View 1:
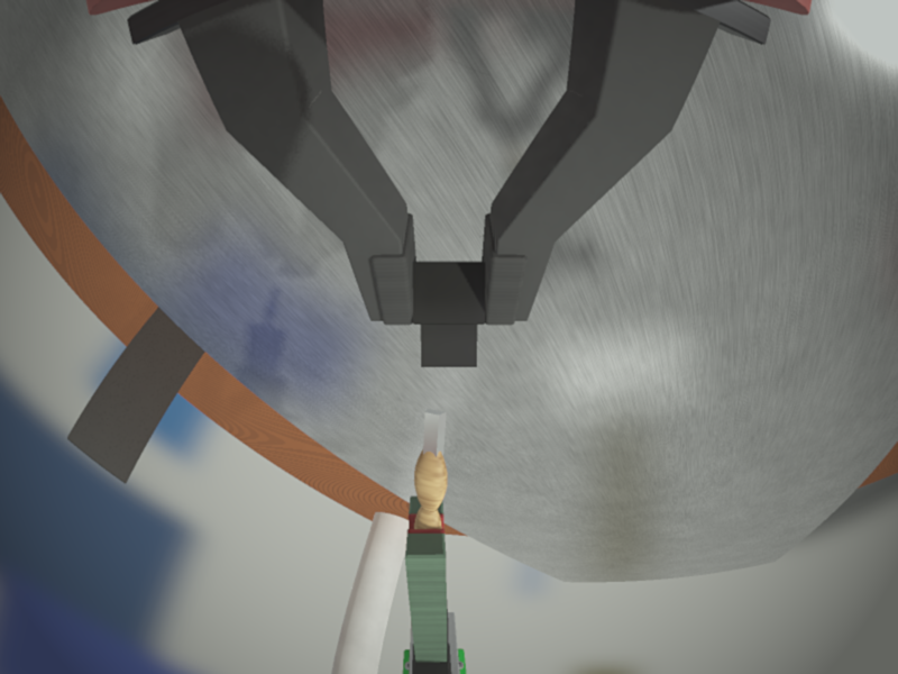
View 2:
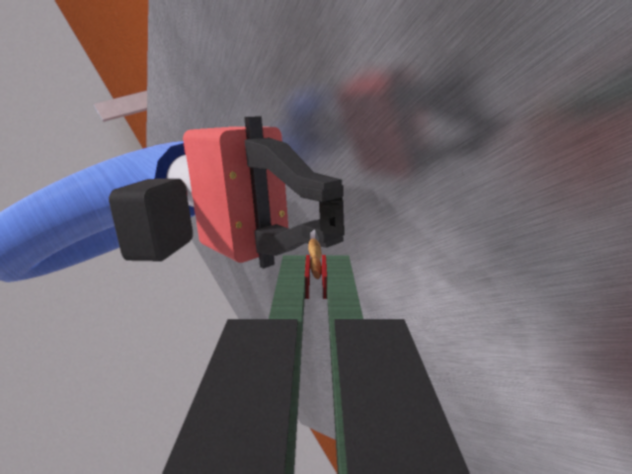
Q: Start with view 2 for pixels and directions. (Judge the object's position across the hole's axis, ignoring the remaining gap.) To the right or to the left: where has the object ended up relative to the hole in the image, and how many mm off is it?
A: To the left, 9.5 mm

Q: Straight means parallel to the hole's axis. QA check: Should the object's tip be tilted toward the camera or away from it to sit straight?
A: The tip should be tilted 4° away from the camera.

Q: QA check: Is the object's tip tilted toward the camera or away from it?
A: The tip is tilted 4° toward the camera.

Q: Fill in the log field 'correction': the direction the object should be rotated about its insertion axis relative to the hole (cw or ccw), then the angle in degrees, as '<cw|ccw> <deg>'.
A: cw 21

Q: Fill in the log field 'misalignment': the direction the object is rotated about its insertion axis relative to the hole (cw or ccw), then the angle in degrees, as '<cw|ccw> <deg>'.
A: ccw 21

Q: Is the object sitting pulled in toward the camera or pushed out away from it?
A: Pushed out away from the camera, 3.1 mm.

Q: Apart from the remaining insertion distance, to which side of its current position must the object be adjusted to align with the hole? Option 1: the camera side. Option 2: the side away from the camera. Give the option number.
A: 1
